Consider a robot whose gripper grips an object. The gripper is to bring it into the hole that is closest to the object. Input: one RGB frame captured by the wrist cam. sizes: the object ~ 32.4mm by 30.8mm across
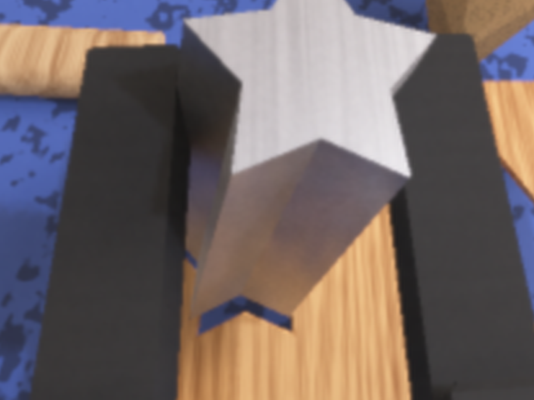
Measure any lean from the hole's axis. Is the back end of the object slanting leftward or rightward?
It slants rightward.
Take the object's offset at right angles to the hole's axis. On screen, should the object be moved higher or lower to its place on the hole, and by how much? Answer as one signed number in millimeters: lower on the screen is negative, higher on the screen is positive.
-1.0 mm
